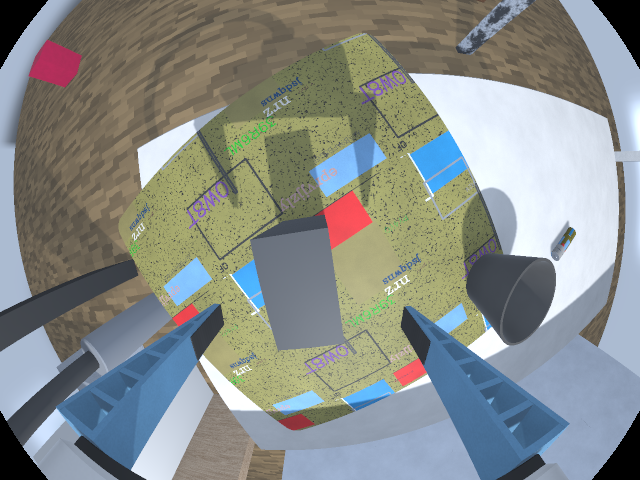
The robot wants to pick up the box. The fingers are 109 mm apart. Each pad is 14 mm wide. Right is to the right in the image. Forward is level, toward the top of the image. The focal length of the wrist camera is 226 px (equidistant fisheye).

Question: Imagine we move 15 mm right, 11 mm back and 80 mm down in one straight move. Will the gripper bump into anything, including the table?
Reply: No.

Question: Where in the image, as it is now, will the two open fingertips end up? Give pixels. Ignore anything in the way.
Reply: (272, 285) and (388, 285)
